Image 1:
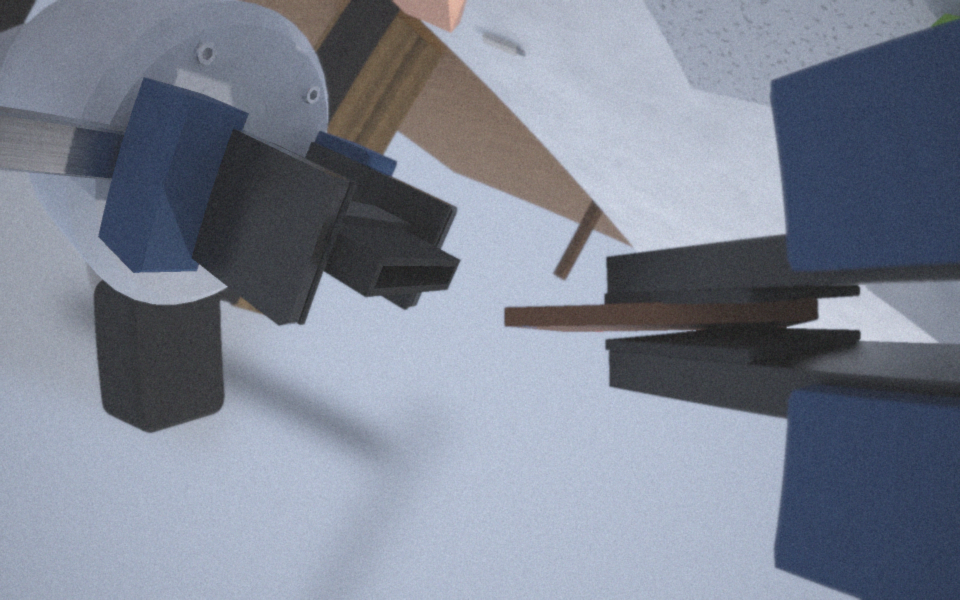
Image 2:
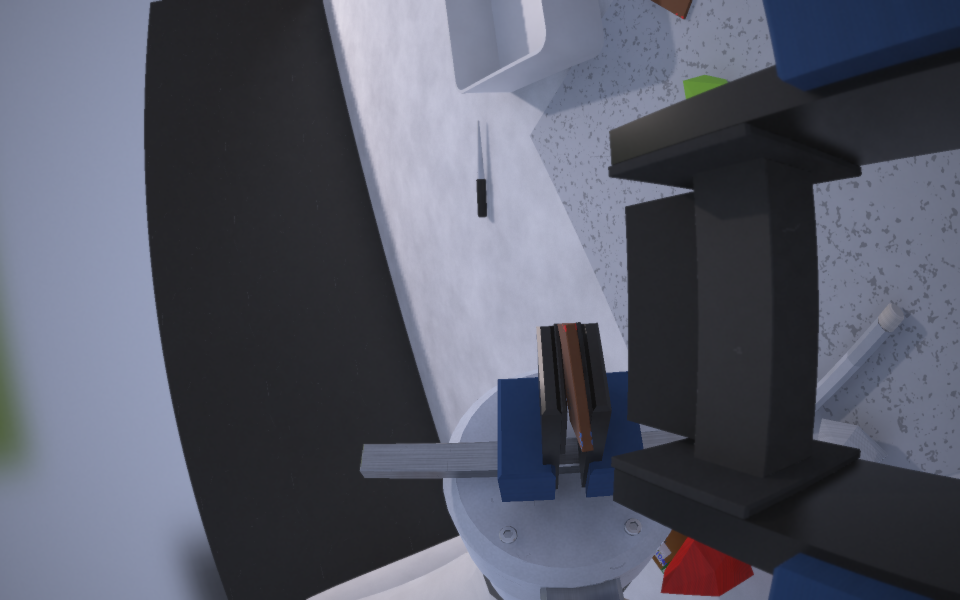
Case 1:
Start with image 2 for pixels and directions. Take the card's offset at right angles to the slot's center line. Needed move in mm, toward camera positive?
8.8 mm

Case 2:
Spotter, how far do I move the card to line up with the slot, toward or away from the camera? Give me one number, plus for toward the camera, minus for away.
+8.8 mm

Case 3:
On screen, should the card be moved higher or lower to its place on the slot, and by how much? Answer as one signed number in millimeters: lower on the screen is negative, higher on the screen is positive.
+13.1 mm

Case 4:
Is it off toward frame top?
No

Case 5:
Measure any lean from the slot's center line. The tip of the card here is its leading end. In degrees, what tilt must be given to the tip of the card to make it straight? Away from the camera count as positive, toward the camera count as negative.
+29.3°

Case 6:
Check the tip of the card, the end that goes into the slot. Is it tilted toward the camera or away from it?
Toward the camera
